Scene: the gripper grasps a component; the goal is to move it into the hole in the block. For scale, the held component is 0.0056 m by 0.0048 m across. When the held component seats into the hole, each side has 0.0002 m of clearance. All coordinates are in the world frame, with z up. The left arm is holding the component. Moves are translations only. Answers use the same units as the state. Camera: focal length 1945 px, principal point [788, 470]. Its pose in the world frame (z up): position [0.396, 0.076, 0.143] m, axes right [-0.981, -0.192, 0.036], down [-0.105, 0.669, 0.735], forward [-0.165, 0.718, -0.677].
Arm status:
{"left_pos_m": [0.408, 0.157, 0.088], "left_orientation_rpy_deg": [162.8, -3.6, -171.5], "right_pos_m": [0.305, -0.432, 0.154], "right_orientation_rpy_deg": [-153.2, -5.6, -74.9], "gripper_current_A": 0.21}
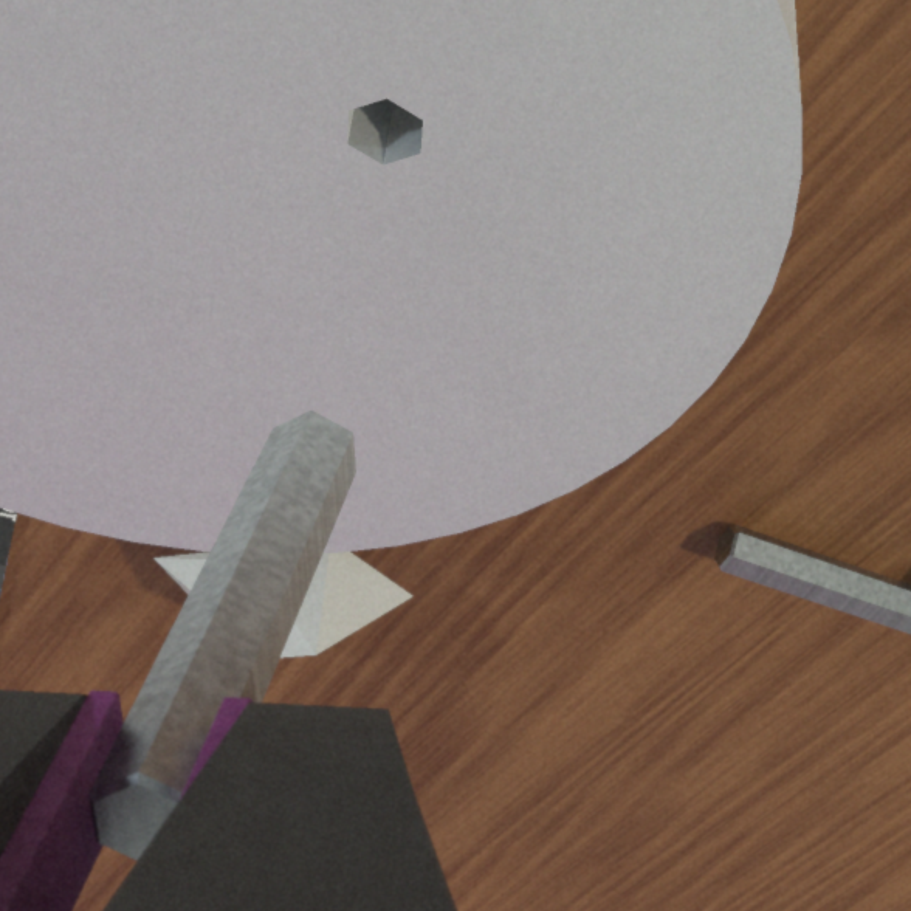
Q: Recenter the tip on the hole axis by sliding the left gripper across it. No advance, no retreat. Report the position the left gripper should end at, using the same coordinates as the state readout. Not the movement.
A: [0.407, 0.159, 0.088]
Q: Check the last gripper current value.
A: 0.21 A
